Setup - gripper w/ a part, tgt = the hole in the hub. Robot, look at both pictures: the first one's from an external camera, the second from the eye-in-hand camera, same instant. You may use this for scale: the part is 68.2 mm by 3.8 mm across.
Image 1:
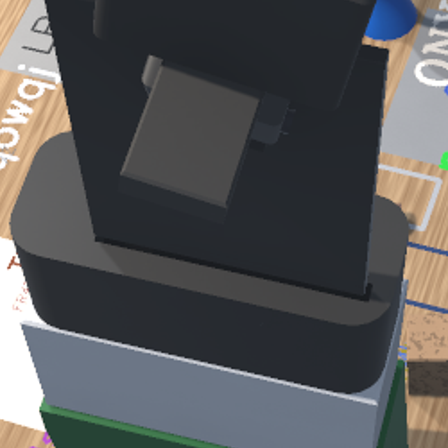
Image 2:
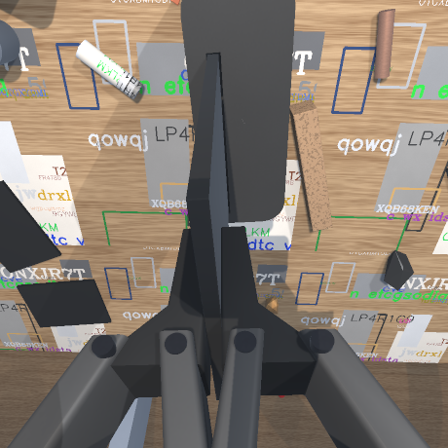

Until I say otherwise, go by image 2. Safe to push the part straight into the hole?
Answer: No. Shift the part 0.7 mm farther from the camera. Then slide it straight in.
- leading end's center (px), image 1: [230, 259]
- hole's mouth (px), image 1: [232, 262]
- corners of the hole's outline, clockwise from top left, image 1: [100, 223], [373, 284], [368, 302], [93, 241]
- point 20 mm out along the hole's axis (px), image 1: [230, 220]
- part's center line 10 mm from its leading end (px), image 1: [228, 238]
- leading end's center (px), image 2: [219, 145]
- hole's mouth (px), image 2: [219, 145]
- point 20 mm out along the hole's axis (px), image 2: [219, 168]
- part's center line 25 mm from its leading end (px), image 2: [218, 175]
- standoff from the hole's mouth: 1.4 mm
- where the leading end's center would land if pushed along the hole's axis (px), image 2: [219, 143]
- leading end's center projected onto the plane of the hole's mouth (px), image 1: [230, 262]
